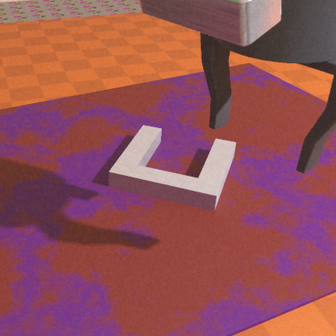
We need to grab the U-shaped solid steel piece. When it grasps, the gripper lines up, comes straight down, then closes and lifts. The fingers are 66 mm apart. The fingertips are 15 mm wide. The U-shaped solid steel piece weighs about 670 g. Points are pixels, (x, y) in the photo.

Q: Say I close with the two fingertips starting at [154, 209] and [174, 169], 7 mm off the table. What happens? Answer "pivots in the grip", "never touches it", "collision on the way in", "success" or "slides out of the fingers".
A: success
